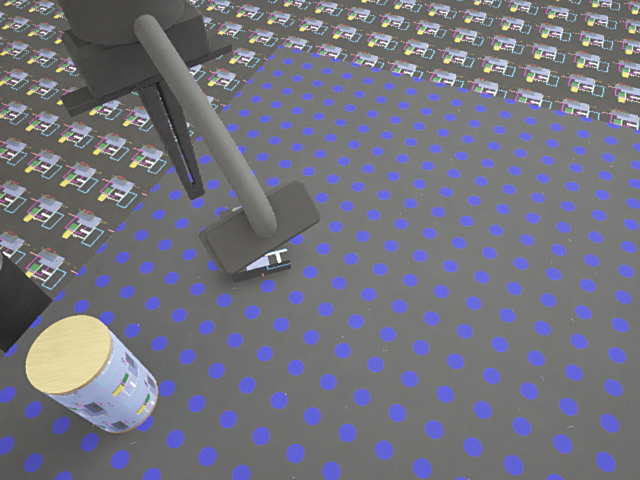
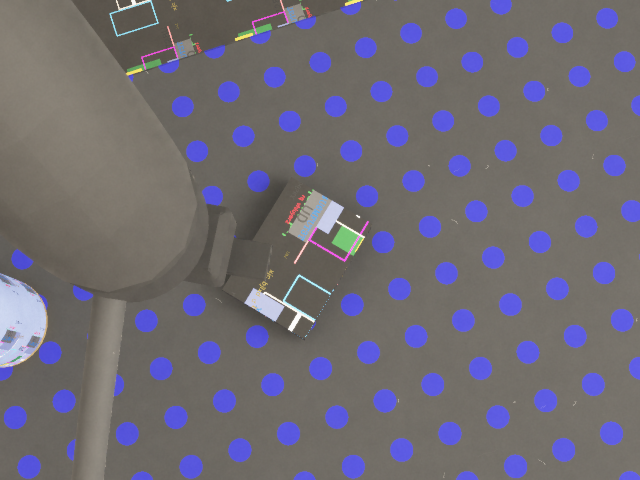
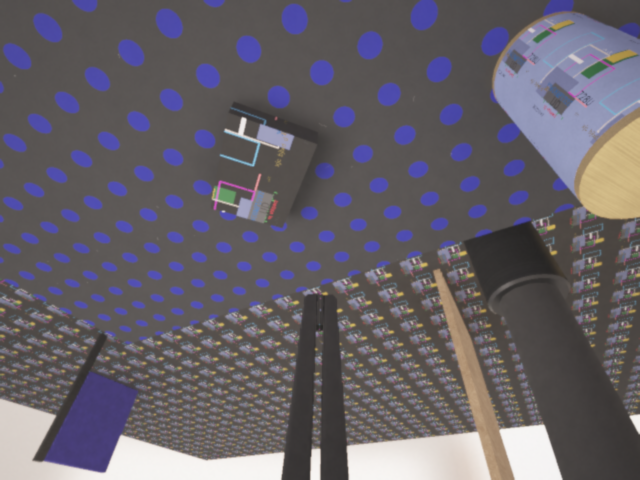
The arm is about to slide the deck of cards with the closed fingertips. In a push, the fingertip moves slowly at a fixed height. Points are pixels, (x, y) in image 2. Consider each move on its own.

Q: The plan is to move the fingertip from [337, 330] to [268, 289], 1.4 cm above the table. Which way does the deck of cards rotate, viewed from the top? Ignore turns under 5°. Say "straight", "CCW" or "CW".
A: CW

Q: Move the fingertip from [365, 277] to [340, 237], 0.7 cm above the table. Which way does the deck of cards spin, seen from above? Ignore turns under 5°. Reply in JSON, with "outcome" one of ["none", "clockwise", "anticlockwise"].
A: {"outcome": "anticlockwise"}

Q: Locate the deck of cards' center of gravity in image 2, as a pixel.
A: [297, 258]
